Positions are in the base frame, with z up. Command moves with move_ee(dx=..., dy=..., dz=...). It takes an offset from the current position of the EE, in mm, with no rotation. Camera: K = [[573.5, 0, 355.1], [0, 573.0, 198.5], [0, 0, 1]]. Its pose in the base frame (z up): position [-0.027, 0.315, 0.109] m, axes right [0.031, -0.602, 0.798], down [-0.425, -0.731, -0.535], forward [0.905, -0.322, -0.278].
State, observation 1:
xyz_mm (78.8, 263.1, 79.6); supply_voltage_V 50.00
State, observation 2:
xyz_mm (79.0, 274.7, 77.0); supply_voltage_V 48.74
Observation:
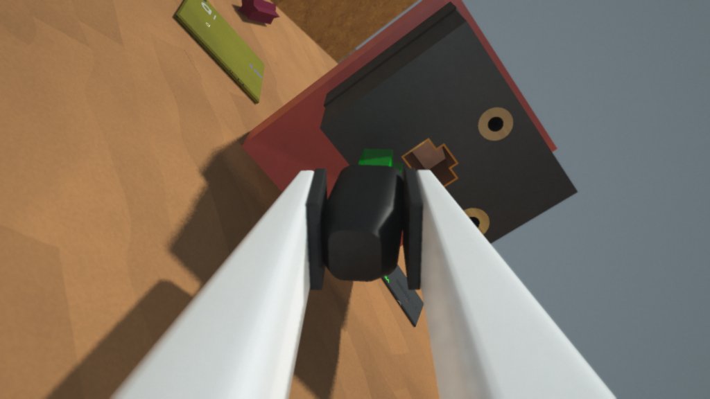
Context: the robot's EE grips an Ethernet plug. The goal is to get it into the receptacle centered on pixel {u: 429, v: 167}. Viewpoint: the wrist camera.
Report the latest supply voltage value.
48.74 V
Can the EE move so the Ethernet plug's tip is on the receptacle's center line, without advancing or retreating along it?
move_ee(dx=0.0, dy=-9.0, dz=9.1)
